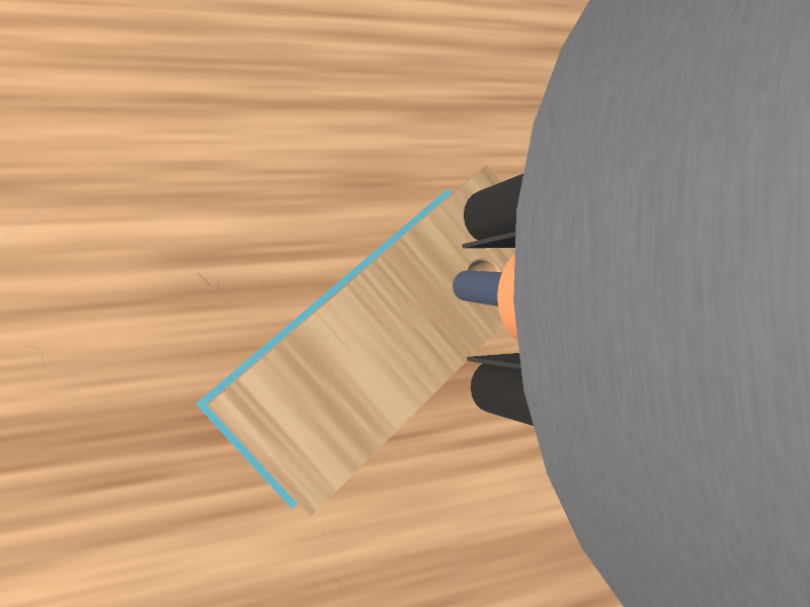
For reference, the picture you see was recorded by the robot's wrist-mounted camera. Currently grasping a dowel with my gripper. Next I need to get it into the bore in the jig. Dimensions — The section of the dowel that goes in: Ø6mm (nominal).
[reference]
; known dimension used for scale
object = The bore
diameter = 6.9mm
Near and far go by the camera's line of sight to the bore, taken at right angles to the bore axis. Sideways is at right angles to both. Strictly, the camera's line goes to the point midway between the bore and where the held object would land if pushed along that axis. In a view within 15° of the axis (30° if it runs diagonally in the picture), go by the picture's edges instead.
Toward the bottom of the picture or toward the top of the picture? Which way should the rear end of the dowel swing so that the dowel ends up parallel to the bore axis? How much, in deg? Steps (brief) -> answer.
Tip at (466, 285)
10 mm back along its center line: (489, 288)
If it were straight, that would be at (489, 276)
The difference has a component of 11.2 px toward the bottom of the picture
At about 5.52 px/mm, that's 11.2 / 5.52 = 2.0 mm
Its rear end leans asin(2.0 / 10) = 12° that way, so its tip points toward the top of the picture
Final answer: Up, 12°
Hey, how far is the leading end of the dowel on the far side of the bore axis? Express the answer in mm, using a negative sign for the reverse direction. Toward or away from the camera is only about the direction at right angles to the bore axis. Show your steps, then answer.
Tip at (466, 285), bore at (484, 276)
Gap along the axis ≈ 0.8 mm
Pushed straight in, it lands at (465, 286)
Its miss has a component of 21.5 px to the near side
Scale that way ≈ 4.52 px/mm
Offset = 21.5 / 4.52 = 4.8 mm
Final answer: -4.8
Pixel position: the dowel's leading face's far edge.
(479, 280)
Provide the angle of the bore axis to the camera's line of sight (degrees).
28°
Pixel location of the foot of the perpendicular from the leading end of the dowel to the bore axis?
(486, 276)
